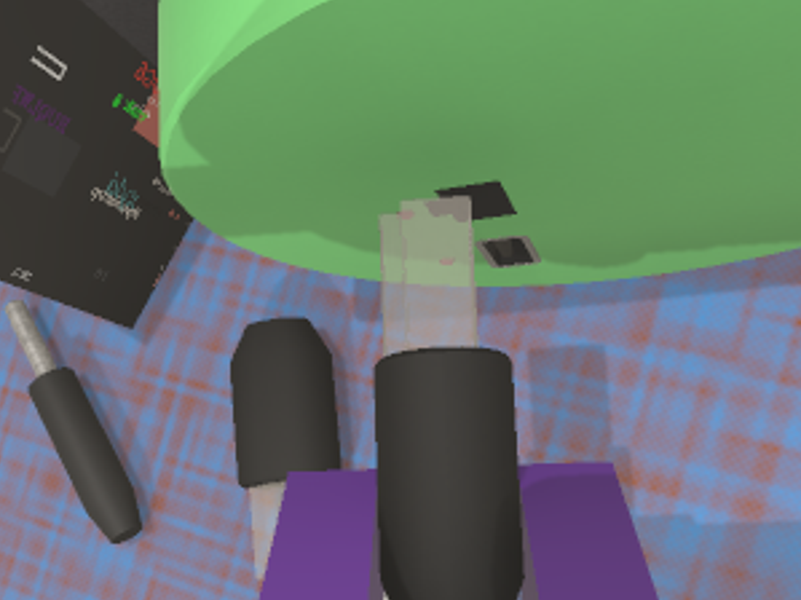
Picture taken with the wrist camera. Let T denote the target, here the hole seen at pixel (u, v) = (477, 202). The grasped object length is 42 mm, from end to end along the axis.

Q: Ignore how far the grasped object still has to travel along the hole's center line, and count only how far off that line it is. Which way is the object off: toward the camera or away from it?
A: Toward the camera, 16.2 mm.
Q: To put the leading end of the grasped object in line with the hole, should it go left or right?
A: Right
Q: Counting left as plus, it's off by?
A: 4.5 mm
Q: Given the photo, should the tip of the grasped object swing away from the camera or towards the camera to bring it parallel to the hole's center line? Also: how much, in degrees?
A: Towards, 1.5 deg
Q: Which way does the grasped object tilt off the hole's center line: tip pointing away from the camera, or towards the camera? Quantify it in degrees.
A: Away, 1.5 deg
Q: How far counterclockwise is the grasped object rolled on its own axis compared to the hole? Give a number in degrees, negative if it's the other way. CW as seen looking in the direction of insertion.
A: -12.9
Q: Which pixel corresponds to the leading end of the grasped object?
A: (435, 217)
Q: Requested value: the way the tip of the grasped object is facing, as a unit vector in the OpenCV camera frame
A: [-0.02, -0.98, 0.17]
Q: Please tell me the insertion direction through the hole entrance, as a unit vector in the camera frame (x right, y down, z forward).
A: [-0.03, -0.99, 0.15]
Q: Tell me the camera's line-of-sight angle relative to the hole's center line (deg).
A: 70.8 deg
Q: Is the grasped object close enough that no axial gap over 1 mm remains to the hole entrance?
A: No
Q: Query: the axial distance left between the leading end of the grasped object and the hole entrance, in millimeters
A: 6.8 mm
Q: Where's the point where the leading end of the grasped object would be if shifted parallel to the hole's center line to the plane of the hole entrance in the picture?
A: (432, 152)
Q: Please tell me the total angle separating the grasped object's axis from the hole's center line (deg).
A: 1.5 deg
